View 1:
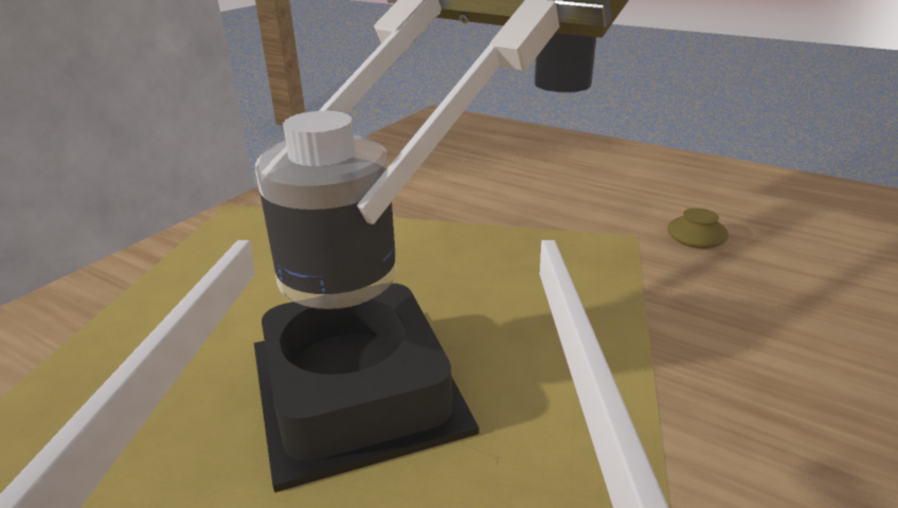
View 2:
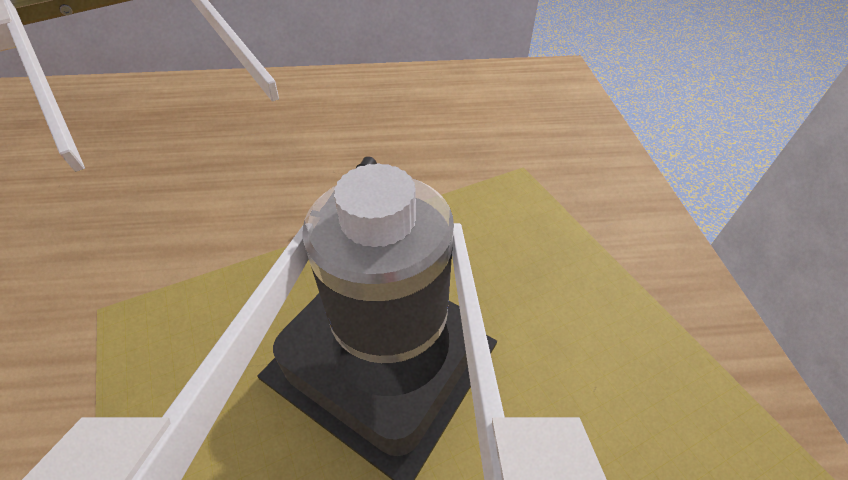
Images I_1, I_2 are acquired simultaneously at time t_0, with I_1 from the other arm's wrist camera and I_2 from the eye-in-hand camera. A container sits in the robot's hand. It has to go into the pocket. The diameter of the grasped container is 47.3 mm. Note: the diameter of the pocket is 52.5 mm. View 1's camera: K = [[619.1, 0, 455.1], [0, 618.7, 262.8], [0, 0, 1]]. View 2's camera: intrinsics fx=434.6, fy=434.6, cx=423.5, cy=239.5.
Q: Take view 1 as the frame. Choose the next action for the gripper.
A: It's lined up and straight, so push it straight in.
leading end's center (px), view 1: (338, 277)
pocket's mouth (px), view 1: (343, 332)
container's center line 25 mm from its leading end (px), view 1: (331, 222)
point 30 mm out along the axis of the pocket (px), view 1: (335, 272)
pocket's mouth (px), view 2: (391, 338)
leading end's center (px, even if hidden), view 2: (388, 310)
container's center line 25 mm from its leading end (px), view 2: (384, 272)
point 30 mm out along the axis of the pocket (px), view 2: (386, 301)
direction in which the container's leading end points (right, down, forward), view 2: [0.00, 0.66, 0.75]
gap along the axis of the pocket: 0.0265 m
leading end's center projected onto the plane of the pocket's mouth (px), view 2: (392, 342)
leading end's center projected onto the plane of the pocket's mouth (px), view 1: (345, 330)
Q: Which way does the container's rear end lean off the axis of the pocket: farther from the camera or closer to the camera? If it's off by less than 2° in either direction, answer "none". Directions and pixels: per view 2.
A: none
